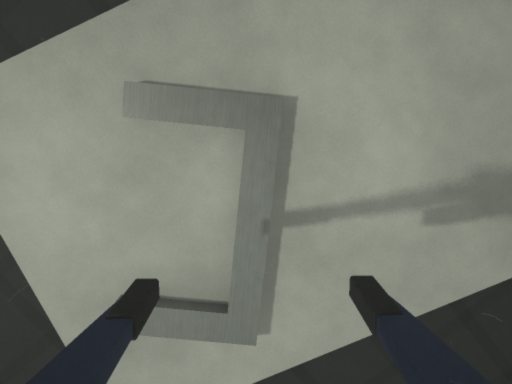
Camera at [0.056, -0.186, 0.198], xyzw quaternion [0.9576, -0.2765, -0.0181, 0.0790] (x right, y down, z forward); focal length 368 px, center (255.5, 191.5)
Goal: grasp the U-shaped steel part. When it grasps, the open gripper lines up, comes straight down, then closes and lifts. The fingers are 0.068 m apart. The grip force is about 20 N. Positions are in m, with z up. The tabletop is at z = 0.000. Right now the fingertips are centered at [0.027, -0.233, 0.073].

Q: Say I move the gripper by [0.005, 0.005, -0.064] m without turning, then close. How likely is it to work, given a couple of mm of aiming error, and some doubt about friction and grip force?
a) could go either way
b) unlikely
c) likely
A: a
